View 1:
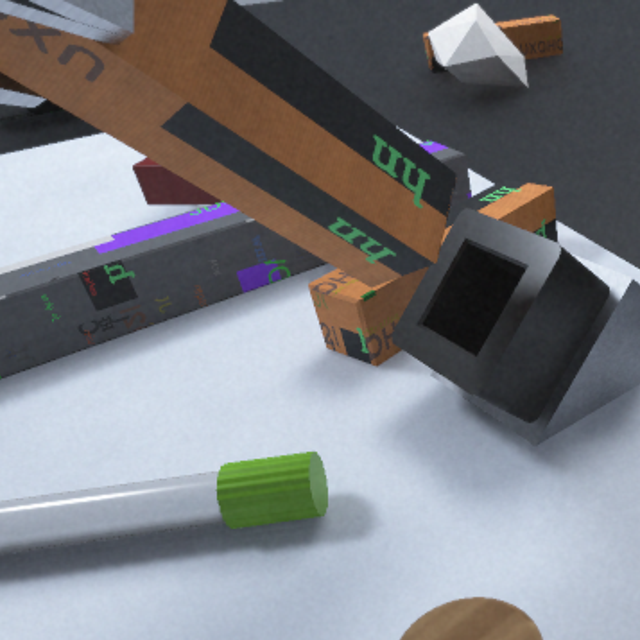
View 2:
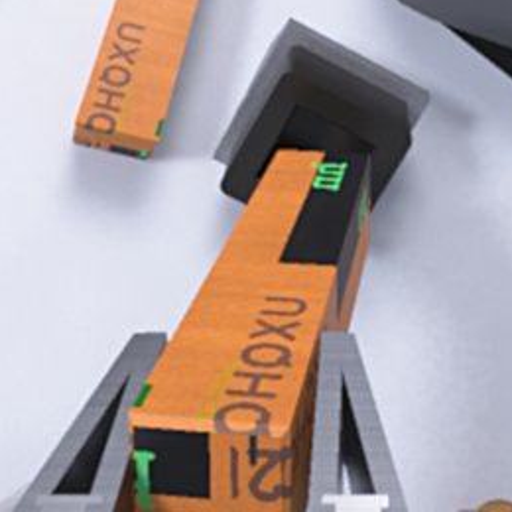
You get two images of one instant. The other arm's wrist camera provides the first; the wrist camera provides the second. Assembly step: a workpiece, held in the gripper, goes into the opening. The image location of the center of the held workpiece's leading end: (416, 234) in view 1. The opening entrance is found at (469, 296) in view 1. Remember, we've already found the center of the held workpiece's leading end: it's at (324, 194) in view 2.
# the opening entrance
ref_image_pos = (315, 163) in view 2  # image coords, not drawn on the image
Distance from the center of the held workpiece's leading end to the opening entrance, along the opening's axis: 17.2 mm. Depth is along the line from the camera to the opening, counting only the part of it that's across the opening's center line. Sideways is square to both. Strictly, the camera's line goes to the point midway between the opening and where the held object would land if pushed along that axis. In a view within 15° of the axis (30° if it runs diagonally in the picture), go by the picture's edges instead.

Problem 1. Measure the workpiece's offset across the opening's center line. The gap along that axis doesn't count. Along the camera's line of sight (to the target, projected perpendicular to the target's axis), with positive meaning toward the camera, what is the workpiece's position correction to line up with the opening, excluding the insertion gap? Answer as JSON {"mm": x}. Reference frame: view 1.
{"mm": -0.9}

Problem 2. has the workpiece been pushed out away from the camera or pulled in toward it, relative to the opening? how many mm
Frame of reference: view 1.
pulled in toward the camera, 0.9 mm

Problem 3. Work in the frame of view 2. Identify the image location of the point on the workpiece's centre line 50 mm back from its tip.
(257, 370)

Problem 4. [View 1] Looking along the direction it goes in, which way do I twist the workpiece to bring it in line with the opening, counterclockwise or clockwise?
Twist it 29° clockwise.

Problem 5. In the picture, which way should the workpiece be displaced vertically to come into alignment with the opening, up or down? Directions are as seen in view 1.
Down

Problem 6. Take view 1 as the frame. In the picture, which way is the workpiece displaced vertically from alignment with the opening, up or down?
Up

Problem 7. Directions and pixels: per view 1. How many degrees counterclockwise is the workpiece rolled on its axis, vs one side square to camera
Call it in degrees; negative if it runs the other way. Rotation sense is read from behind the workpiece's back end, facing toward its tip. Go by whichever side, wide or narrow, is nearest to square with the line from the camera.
35

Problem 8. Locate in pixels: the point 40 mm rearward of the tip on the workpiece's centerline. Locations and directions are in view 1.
(175, 72)

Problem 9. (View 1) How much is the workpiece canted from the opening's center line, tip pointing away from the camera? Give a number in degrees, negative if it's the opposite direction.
-7

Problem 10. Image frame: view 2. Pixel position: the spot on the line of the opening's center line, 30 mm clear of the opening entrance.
(303, 247)

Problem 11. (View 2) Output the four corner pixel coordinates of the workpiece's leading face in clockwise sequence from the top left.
(283, 152), (366, 156), (365, 236), (284, 231)

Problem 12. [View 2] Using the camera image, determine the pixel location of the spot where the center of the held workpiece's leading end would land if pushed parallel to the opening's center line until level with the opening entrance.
(329, 151)

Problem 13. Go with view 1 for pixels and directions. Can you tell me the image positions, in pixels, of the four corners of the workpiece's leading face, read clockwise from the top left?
(398, 209), (456, 182), (436, 263), (378, 285)

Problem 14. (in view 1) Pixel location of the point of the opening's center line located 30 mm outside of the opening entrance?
(340, 213)

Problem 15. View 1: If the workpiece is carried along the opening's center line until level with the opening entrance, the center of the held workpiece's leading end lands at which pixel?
(483, 280)
